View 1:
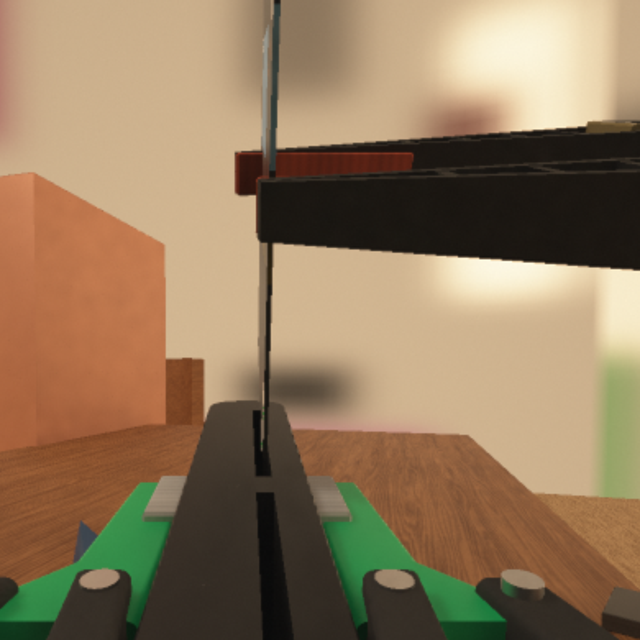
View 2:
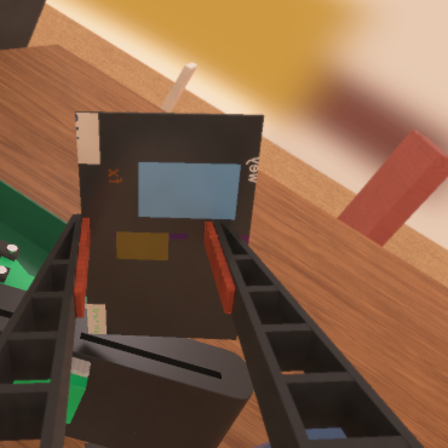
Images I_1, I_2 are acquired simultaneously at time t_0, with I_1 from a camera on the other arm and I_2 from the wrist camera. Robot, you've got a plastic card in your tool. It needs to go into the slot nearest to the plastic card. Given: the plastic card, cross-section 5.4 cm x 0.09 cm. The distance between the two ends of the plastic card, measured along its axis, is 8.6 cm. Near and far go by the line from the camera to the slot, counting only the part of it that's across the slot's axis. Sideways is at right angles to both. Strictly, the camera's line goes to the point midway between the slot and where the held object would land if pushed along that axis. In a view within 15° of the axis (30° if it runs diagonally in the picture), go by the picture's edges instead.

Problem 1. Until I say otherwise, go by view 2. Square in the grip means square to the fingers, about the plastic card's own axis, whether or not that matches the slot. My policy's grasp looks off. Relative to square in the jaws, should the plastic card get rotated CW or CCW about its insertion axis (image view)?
CCW

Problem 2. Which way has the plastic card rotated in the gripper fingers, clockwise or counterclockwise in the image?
Clockwise

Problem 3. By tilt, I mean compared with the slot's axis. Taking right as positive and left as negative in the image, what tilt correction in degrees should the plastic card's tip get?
-17°

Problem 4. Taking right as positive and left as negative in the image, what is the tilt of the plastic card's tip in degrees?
17°
